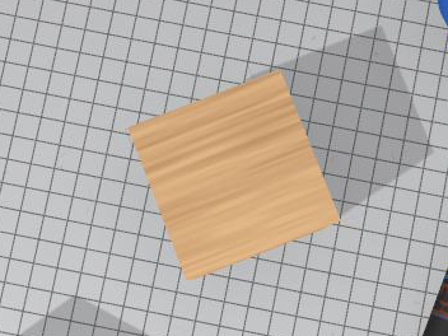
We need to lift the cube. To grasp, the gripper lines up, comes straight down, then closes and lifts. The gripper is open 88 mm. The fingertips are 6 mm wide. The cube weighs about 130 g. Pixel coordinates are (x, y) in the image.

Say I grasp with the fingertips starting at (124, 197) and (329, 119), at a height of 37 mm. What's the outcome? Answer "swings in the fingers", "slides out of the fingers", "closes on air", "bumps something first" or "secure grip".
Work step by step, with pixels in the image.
Way in: clear.
The fingers overlap it by 23 mm from their tips.
Width at the pads: 60 mm
Once gripped, the pads press on it head-on.
Weight: about 130 g
Center of mass: (234, 183), 10 mm horizontally from the middle of where it's gripped
The pads can hold that.
Answer: secure grip
